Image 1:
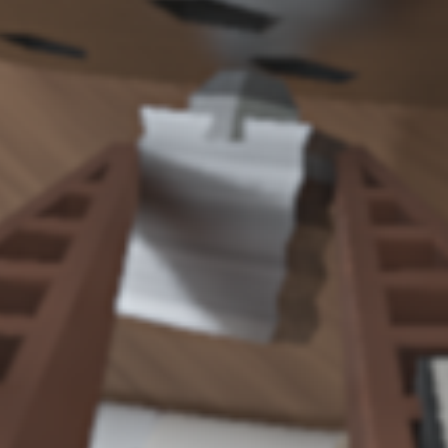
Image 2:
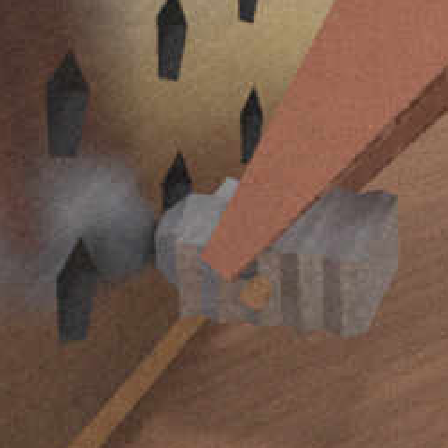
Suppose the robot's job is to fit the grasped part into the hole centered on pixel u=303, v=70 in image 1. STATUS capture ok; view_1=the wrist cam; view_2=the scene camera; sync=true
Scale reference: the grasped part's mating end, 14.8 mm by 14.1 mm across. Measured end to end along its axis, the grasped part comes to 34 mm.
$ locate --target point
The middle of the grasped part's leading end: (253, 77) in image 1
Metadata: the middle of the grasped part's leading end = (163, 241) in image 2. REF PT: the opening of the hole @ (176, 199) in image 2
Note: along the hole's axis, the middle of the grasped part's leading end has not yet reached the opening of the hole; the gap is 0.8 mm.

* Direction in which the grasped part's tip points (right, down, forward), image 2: [-0.93, -0.07, 0.35]
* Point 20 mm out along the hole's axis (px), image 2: (298, 210)
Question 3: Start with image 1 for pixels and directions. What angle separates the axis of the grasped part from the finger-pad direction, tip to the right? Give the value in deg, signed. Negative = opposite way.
9
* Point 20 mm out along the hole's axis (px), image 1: (277, 223)
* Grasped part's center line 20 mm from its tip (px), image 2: (288, 253)
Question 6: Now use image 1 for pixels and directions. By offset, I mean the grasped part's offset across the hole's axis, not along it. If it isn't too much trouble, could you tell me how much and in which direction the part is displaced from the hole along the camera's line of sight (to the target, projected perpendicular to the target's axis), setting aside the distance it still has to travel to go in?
7.2 mm away from the camera
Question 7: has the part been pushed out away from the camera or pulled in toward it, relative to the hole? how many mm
pushed out away from the camera, 7.2 mm
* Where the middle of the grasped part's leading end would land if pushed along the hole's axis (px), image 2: (158, 241)
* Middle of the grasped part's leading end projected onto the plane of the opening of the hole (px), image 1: (254, 71)
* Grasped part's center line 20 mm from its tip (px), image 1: (228, 223)
